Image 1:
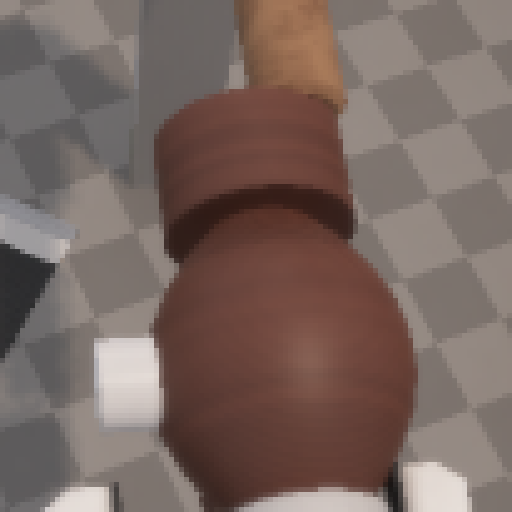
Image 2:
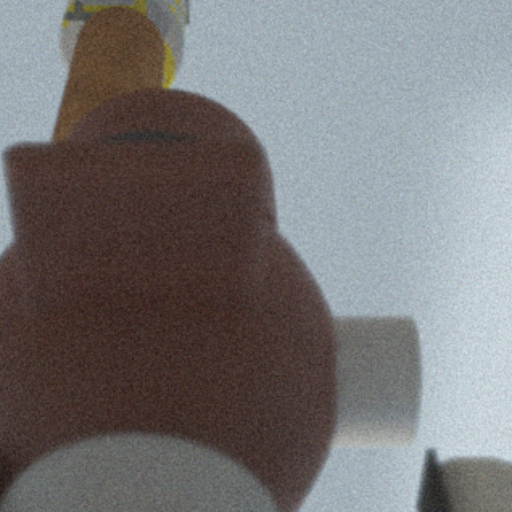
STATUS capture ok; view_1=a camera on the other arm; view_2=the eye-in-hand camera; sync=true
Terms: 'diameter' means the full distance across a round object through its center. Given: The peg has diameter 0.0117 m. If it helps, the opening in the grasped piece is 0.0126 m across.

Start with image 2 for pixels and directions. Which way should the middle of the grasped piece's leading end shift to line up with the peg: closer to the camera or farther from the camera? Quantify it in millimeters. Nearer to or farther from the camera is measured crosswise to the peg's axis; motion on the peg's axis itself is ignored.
1.5 mm farther
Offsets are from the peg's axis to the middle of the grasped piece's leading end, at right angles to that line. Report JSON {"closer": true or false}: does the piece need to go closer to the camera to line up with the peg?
{"closer": false}
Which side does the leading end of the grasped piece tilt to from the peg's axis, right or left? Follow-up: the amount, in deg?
0.0°
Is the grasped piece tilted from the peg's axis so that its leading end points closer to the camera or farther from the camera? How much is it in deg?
0.0°
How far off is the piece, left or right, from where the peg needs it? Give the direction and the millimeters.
6.8 mm right
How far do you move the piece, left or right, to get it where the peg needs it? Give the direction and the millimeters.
6.8 mm left
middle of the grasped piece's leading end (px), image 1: (246, 139)
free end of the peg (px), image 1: (300, 116)
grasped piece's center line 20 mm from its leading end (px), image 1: (268, 285)
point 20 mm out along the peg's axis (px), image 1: (325, 260)
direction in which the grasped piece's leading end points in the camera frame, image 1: [-0.08, -0.93, 0.35]
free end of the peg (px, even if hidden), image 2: (97, 185)
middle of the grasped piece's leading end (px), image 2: (163, 193)
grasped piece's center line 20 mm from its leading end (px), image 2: (156, 302)
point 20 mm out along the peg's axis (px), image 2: (80, 290)
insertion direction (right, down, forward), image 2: [0.00, -0.65, 0.76]
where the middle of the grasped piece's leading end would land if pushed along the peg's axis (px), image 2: (164, 181)
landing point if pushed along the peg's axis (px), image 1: (243, 121)
